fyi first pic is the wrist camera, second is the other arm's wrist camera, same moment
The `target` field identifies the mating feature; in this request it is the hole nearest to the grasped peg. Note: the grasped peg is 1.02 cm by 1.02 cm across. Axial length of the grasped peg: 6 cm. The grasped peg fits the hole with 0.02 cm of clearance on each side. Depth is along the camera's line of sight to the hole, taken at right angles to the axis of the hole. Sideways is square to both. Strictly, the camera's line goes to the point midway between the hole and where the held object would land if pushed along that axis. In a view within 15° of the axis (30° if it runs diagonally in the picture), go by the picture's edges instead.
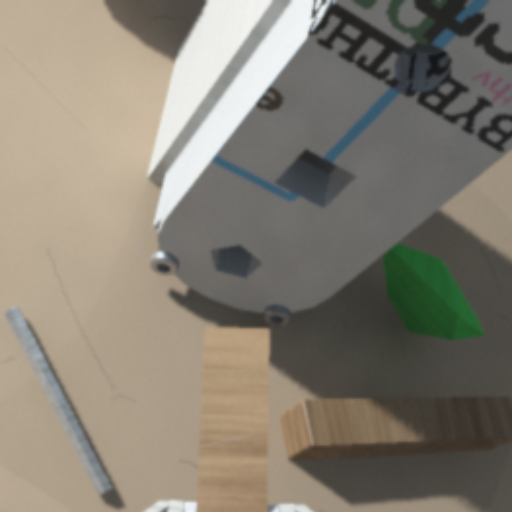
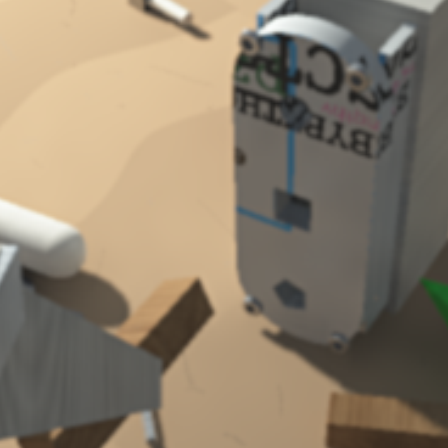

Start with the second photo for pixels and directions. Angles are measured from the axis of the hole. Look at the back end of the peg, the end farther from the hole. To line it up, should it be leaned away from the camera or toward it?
Away

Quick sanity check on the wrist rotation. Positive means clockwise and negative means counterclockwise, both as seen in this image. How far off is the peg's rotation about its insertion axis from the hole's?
-28°

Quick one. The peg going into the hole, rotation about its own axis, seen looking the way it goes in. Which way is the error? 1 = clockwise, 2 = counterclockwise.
2

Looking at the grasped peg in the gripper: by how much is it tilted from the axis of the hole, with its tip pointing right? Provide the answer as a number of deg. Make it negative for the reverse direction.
0

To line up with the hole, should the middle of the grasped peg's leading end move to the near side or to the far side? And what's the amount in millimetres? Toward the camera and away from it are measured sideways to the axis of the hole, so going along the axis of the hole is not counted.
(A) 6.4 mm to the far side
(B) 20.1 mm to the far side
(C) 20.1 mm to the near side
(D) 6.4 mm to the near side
D

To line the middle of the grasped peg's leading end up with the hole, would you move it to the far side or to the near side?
Near side
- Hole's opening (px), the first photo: (315, 179)
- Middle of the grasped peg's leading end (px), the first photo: (236, 345)
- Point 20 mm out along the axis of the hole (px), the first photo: (299, 274)
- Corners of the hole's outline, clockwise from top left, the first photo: (305, 148), (356, 176), (323, 208), (274, 182)
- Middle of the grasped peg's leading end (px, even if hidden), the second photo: (190, 295)
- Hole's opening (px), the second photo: (292, 210)
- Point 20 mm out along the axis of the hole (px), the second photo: (251, 257)
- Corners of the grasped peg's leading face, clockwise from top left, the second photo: (167, 280), (198, 277), (213, 310), (182, 313)
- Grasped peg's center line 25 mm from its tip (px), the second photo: (136, 356)
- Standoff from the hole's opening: 35.7 mm
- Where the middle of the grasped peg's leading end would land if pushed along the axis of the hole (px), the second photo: (266, 209)
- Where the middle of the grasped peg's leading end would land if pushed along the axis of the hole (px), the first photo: (269, 170)
